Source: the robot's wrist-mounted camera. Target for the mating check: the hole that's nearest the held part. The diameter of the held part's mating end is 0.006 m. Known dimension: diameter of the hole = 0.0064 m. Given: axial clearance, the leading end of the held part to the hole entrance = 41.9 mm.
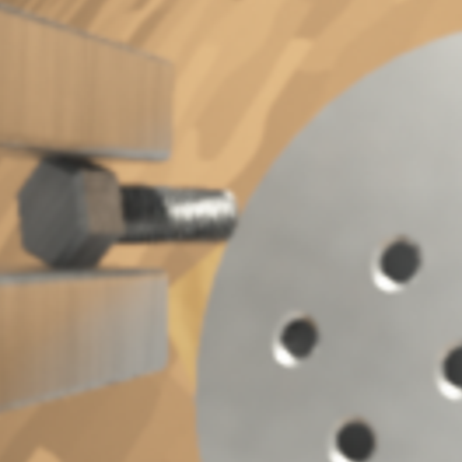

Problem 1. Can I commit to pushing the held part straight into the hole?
No. Tilt the held part's rear end 10 degrees toward the top of the picture, pivoting on its tip. Move the held part 2 mm toward the top of the picture and 2 mm nearer to the camera. Then push it straight in.
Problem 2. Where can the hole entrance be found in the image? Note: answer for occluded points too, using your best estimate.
(396, 262)
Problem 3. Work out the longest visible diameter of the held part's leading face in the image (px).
54
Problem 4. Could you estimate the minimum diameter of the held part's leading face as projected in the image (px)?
41
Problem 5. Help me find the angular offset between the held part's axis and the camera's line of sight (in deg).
39
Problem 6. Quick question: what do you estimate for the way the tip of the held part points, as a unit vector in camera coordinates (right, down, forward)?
[0.62, 0.02, 0.79]
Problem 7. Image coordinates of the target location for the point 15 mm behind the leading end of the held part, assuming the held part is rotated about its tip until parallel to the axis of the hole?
(129, 187)
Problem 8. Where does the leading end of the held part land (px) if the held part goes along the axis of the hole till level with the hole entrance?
(382, 268)
